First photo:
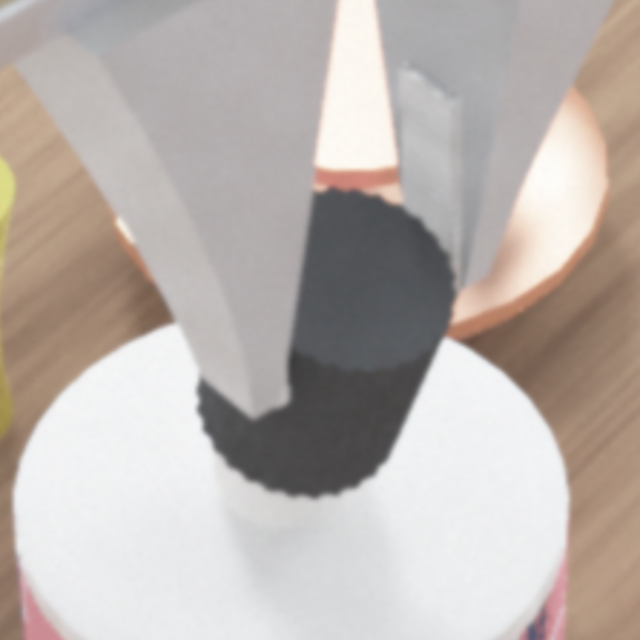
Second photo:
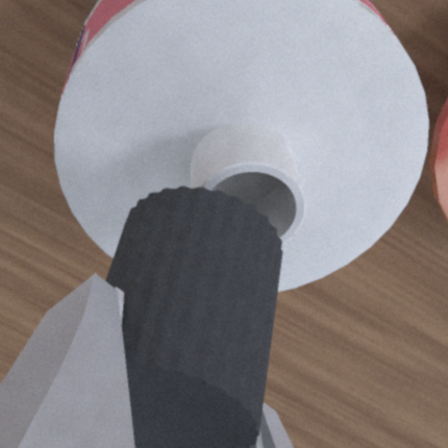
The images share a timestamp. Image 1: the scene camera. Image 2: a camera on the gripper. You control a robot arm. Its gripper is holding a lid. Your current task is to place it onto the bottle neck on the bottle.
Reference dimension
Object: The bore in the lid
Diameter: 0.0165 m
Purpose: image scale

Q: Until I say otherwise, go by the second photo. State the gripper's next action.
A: Tilt the lid's back end 14.3 deg right and 12.3 deg closer to the camera, pivoting on its leading end. Move the lid 6.7 mm right and 0.6 mm closer to the camera. Then slide it straight on.
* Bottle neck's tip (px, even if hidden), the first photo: [287, 394]
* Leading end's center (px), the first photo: [297, 407]
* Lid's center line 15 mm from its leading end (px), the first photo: [329, 329]
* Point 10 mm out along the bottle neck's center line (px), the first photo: [285, 323]
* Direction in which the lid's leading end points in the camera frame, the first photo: [-0.17, 0.59, 0.79]
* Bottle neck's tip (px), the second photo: [249, 211]
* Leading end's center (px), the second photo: [202, 241]
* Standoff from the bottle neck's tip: 4.7 mm
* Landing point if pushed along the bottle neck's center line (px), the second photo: [201, 220]
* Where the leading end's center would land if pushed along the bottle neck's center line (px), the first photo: [298, 440]

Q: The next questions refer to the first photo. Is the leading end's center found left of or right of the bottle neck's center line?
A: Right

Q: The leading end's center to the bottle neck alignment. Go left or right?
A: Left

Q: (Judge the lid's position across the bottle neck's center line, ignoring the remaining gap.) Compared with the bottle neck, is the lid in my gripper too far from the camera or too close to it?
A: It's too close to the camera.
